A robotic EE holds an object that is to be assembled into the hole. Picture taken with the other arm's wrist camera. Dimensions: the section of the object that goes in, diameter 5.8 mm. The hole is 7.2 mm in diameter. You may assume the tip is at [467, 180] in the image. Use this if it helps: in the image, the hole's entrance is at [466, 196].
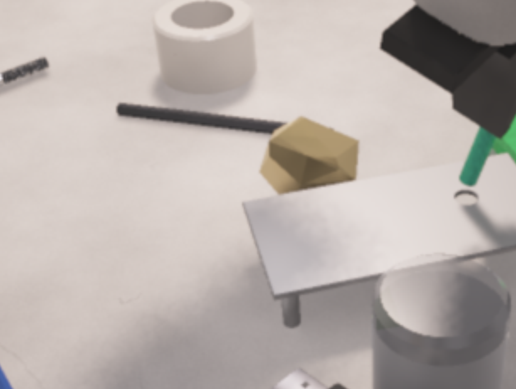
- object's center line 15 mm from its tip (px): [483, 141]
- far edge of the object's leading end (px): [468, 174]
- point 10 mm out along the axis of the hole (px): [468, 169]
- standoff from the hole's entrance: 6.4 mm
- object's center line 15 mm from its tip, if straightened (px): [470, 137]
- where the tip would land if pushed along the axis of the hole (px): [466, 197]
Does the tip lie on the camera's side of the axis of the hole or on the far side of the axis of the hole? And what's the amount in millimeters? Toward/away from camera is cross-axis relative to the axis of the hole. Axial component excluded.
camera's side, 0.2 mm
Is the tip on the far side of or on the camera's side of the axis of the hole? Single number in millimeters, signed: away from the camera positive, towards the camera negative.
-0.2
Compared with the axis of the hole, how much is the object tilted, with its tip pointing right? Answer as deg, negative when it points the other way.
-14.6
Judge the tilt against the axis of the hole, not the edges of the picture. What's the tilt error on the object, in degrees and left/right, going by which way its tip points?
14.6° left
